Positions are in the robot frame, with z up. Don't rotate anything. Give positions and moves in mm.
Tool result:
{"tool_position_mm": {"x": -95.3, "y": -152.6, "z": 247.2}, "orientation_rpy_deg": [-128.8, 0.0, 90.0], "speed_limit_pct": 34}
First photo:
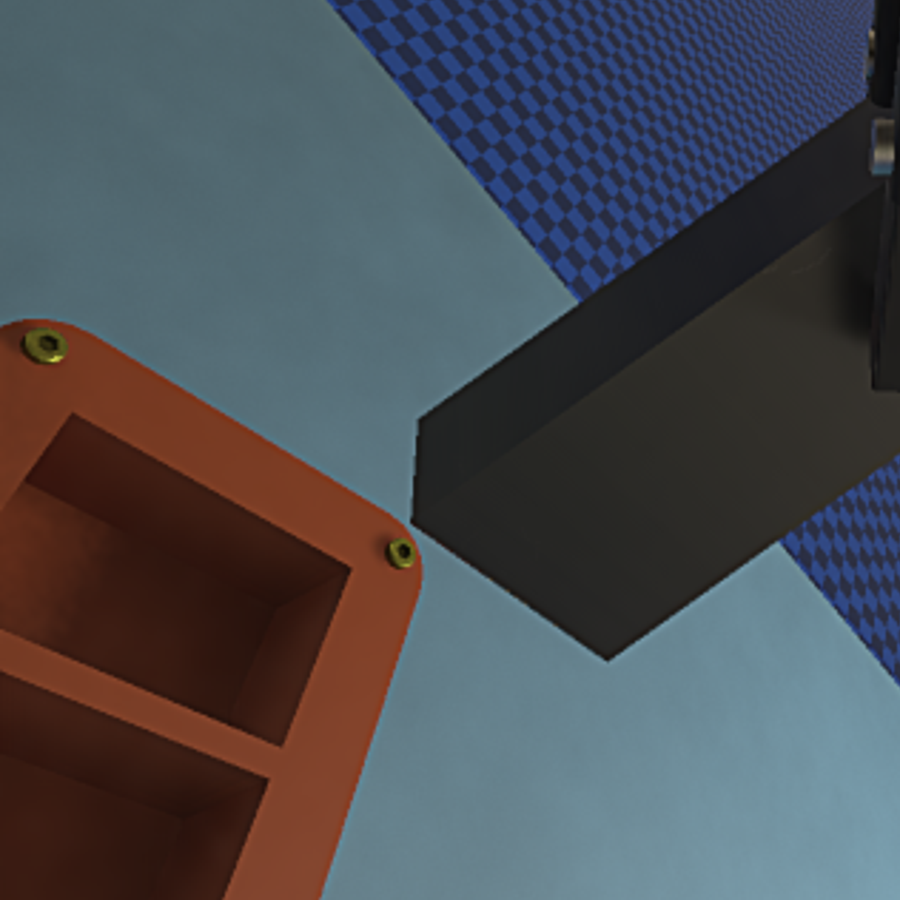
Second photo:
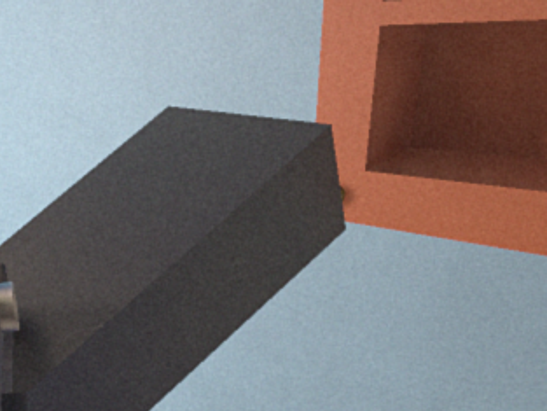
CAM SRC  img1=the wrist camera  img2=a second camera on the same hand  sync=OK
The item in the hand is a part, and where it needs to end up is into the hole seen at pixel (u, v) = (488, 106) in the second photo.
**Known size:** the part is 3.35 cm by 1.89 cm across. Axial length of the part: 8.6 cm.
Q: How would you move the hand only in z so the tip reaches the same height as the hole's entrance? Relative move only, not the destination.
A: {"x": 0.0, "y": 0.0, "z": -35.6}

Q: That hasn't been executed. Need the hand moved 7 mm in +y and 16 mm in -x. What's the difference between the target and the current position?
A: {"x": -16.0, "y": 7.0, "z": 0.0}
